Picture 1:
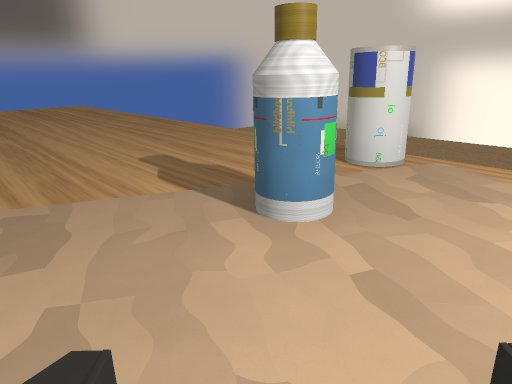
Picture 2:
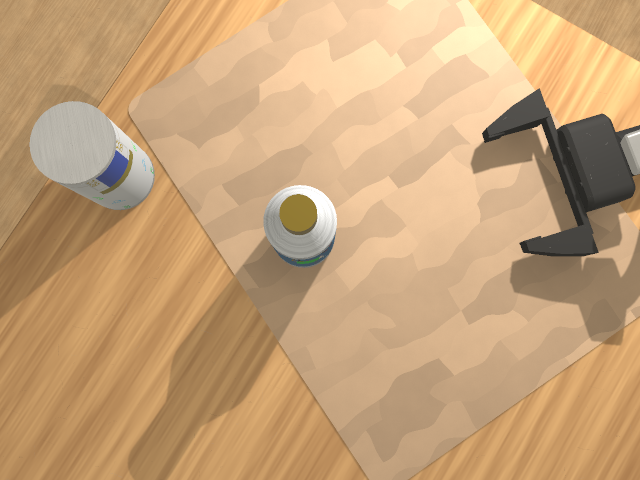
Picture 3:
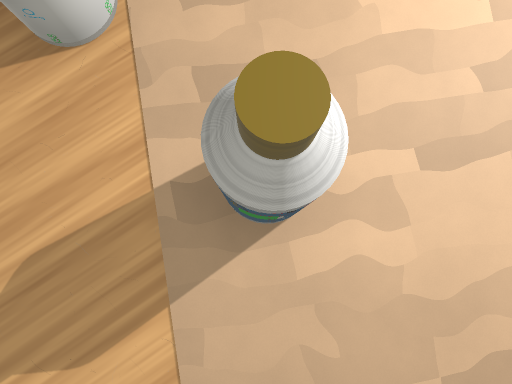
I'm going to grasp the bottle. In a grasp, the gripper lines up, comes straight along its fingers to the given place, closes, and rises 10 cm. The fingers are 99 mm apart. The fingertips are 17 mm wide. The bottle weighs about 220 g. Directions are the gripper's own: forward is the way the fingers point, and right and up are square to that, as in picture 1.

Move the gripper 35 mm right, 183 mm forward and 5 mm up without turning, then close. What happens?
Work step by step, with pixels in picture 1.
Open fingertips: (252, 173) and (387, 170)
Their height above the table: 29 mm
Way in: clear.
The fingers overlap it by 24 mm from their tips.
Width at the pads: 56 mm
Once gripped, the pads press on it about 15° from head-on.
Weight: about 220 g
Center of mass: (294, 132)
The pads can hold that.
Answer: It's held firmly, and lifts cleanly.
